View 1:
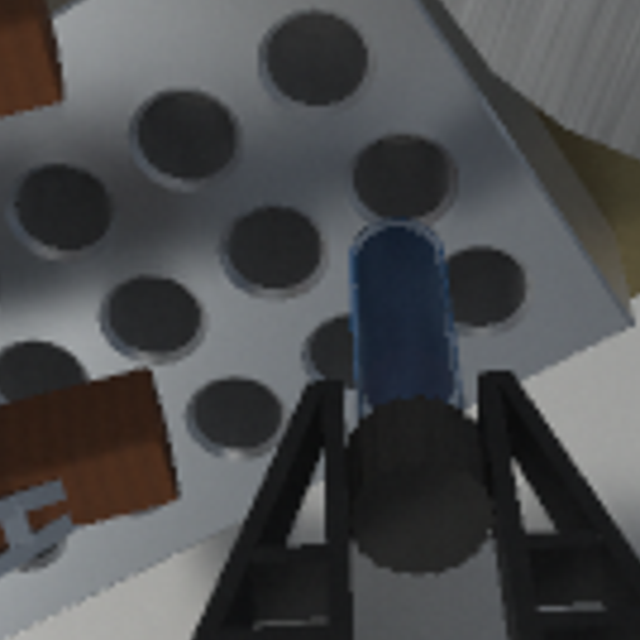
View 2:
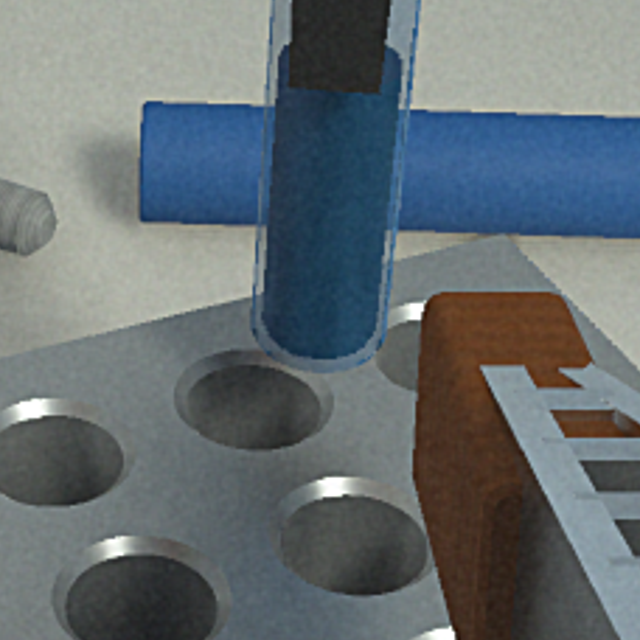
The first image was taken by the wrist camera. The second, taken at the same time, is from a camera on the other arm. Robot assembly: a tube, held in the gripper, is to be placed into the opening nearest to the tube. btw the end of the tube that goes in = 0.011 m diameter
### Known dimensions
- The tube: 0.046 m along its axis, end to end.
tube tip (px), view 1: [396, 254]
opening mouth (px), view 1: [401, 182]
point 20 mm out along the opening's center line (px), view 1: [404, 276]
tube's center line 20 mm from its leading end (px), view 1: [405, 355]
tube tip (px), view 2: [317, 337]
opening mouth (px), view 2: [253, 398]
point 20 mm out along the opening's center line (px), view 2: [265, 201]
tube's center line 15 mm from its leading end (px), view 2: [330, 180]
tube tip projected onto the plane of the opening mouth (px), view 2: [311, 410]
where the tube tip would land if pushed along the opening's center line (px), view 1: [395, 219]
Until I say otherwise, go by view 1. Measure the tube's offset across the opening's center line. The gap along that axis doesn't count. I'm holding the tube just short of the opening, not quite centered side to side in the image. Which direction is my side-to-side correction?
Rightward.
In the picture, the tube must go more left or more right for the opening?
More right
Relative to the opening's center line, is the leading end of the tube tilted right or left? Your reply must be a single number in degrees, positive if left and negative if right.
2
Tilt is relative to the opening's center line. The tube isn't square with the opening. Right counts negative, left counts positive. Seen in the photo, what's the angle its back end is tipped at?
-2°
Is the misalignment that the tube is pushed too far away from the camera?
Yes
